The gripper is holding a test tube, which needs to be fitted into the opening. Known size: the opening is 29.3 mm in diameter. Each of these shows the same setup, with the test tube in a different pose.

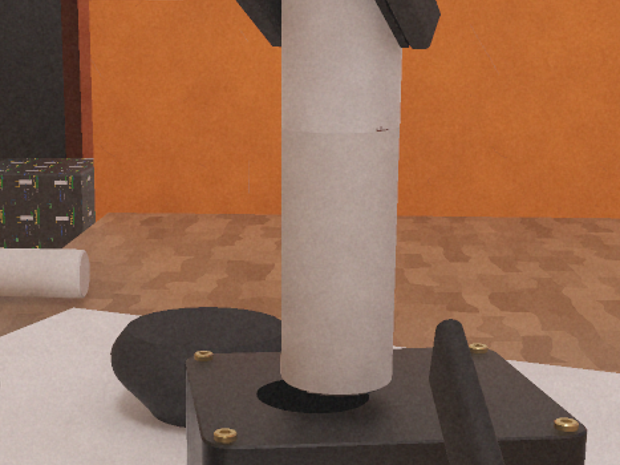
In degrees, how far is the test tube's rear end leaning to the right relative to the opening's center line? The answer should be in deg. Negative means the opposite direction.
0
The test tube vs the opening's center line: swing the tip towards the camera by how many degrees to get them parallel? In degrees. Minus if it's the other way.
3

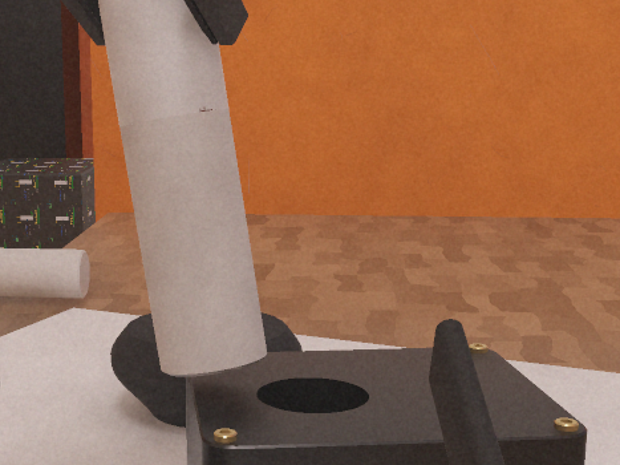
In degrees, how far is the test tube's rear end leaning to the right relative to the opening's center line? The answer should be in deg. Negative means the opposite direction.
-9
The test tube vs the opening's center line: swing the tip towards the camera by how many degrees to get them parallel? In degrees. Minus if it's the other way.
-5

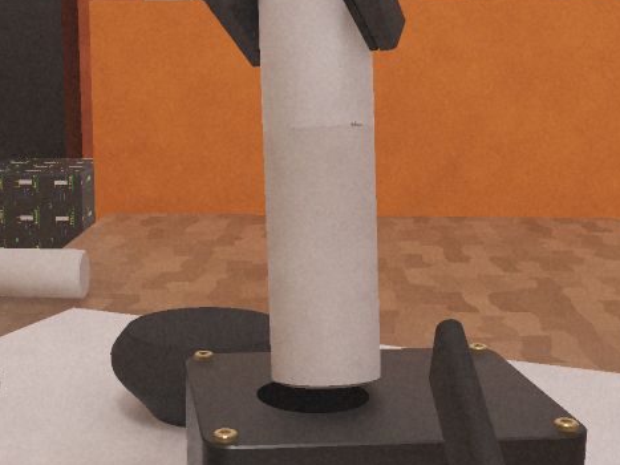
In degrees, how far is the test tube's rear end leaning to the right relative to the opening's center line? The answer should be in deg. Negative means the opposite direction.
-3
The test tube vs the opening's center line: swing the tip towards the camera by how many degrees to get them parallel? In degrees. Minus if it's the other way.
-8

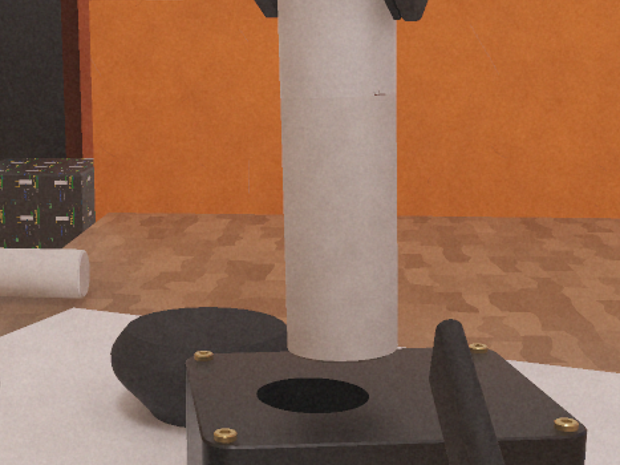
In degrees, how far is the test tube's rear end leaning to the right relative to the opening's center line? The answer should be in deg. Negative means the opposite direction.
-2
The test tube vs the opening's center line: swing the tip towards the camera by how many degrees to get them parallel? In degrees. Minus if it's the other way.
-1

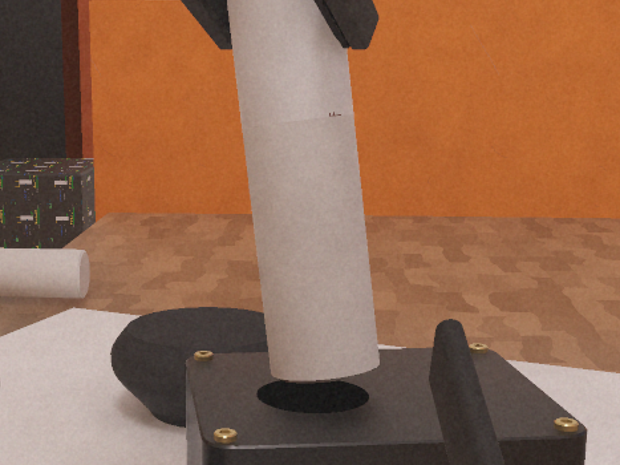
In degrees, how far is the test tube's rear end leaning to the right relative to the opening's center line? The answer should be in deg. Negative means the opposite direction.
-7
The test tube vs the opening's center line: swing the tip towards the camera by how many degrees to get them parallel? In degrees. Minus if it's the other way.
-5

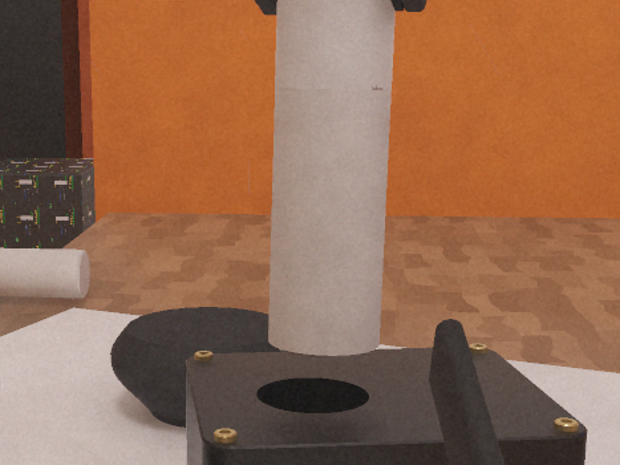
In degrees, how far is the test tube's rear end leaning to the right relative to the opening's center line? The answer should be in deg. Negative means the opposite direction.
1
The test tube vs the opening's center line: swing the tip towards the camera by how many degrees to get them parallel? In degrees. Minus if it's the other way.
-2
